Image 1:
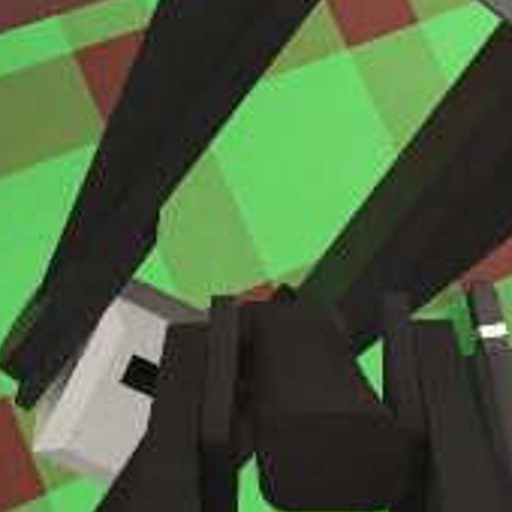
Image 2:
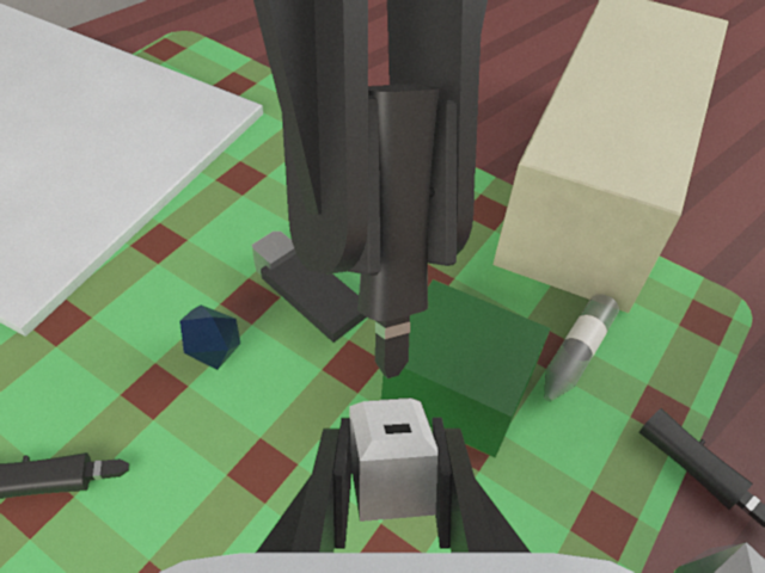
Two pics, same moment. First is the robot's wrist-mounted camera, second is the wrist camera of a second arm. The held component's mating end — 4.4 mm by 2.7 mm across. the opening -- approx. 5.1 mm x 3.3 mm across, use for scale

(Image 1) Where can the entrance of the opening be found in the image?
[148, 378]
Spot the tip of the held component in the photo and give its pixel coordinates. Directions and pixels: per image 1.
[271, 309]
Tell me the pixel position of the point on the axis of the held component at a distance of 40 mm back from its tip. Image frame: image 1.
[327, 447]
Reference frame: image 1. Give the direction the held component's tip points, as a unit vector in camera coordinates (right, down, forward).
[-0.12, -0.04, 0.99]
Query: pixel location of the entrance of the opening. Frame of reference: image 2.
[397, 428]
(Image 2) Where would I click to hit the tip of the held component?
[391, 375]
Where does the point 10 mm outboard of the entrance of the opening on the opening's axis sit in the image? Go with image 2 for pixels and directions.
[399, 381]
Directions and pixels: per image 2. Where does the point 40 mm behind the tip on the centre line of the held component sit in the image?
[398, 114]
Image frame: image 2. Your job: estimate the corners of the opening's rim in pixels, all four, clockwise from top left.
[382, 424], [409, 422], [412, 432], [385, 434]
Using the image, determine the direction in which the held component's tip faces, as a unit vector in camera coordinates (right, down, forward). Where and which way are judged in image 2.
[-0.02, 0.93, 0.37]
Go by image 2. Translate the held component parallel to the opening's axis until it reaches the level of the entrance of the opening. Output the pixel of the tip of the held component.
[388, 482]
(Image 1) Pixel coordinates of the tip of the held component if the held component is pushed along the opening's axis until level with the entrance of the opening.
[252, 262]
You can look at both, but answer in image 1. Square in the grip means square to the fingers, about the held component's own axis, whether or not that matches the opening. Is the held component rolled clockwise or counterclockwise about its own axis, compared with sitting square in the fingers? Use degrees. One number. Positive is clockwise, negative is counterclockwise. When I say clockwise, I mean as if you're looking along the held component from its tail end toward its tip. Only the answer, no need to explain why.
4
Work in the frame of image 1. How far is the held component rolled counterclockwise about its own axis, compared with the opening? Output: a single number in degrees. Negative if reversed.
25
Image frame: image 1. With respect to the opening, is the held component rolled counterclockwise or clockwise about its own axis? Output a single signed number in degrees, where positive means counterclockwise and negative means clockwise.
25
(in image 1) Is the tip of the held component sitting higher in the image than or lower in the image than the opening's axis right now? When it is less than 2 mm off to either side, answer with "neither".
Higher
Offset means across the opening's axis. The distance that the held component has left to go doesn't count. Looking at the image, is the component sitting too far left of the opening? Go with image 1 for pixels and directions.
No
